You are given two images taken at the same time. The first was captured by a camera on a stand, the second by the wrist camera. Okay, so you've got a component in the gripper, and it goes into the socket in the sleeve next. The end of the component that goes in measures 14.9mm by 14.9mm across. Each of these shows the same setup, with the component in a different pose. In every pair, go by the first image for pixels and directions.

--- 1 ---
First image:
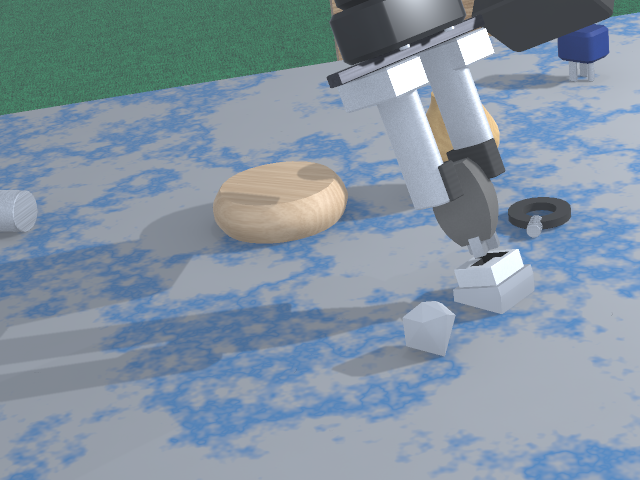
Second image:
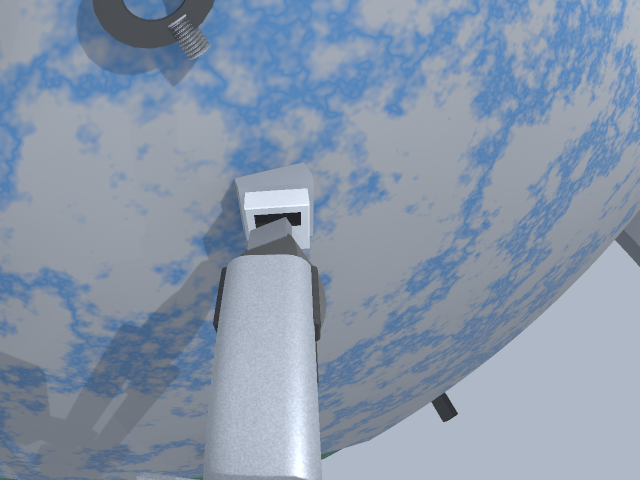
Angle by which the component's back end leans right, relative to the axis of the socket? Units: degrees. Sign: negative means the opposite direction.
-2
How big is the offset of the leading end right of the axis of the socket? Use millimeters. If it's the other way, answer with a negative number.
-0.3
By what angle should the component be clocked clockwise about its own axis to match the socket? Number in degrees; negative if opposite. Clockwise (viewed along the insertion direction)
25
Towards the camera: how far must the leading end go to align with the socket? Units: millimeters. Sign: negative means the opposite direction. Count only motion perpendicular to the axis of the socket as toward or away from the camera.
0.5
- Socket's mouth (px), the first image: [486, 259]

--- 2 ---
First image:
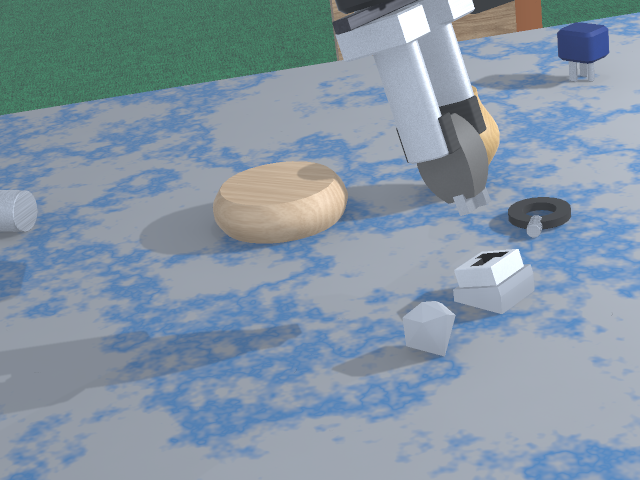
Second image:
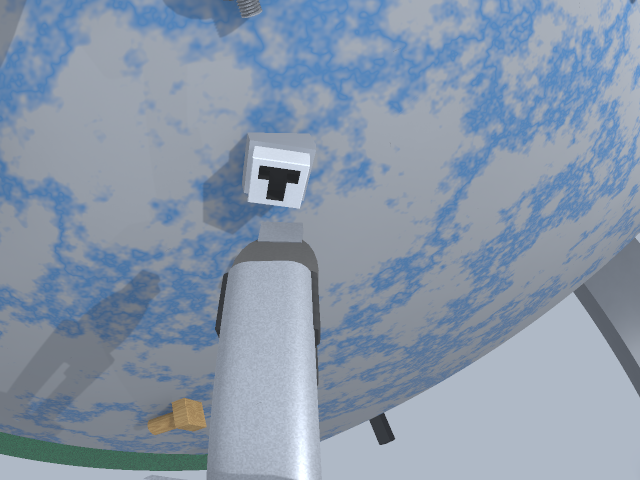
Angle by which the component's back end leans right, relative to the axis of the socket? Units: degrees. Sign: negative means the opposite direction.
-3
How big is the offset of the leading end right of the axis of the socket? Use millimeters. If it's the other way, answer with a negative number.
0.7
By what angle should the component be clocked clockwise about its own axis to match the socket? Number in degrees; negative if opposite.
11
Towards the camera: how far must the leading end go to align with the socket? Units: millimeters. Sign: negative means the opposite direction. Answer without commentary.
-5.1
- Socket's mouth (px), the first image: [486, 259]

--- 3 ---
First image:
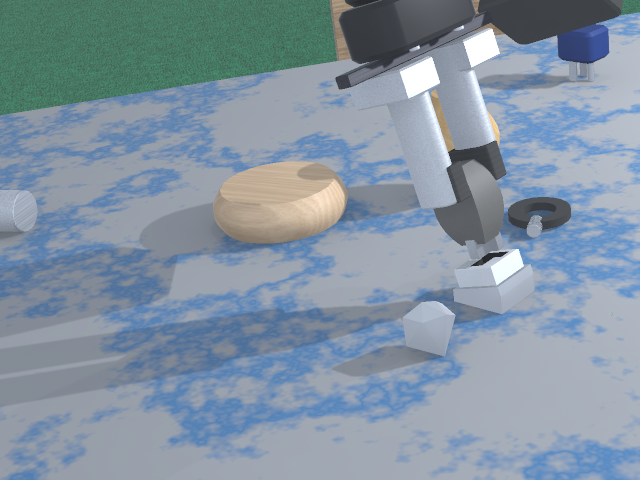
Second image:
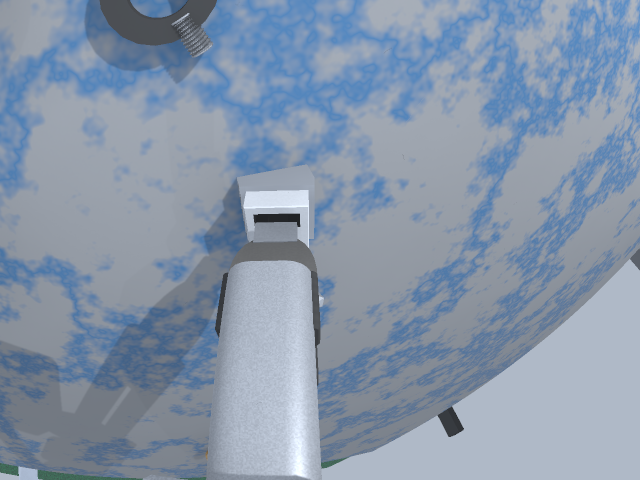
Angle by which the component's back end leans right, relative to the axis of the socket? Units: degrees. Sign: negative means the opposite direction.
0
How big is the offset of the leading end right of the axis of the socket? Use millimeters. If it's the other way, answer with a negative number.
0.0
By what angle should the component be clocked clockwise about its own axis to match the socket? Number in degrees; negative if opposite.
0
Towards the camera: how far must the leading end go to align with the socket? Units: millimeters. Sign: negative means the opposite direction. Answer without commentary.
0.0
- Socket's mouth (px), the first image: [486, 259]

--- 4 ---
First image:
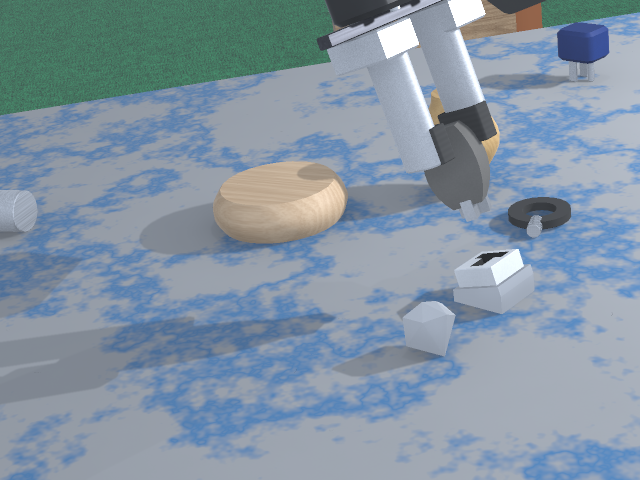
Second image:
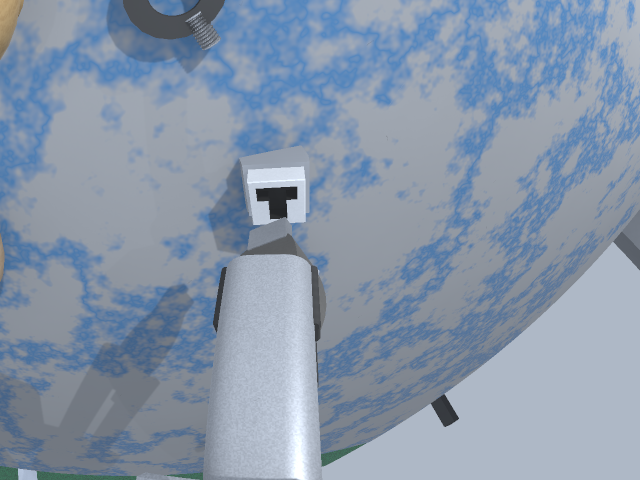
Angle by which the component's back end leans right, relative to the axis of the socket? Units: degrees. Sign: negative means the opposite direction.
-2
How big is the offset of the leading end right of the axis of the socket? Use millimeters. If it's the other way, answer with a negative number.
1.3
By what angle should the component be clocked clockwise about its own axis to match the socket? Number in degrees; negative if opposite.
25
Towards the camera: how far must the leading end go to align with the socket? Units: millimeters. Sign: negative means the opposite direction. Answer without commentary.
1.7
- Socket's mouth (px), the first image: [486, 259]

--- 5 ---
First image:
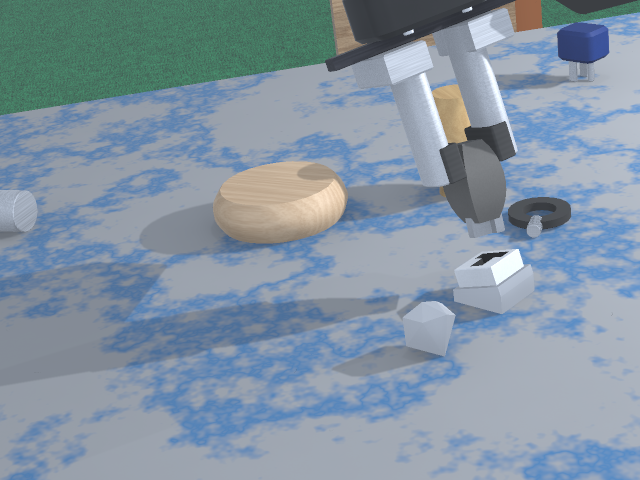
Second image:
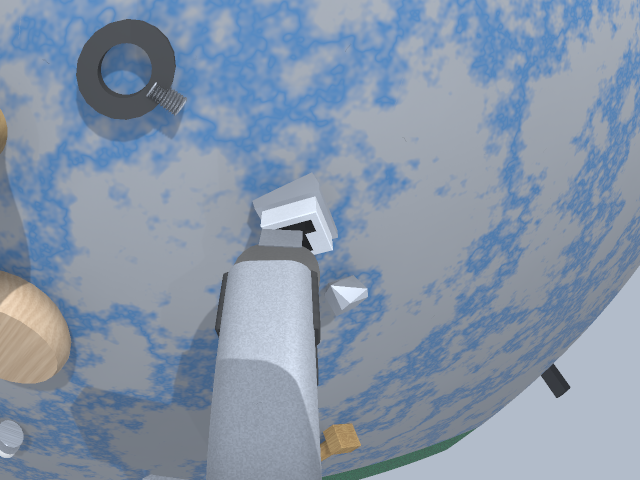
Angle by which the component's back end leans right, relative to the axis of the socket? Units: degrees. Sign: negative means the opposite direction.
5
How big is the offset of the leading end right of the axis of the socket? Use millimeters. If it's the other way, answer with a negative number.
3.2
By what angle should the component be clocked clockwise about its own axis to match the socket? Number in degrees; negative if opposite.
-22
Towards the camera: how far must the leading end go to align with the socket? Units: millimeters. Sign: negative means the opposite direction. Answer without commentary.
8.6
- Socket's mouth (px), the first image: [486, 259]
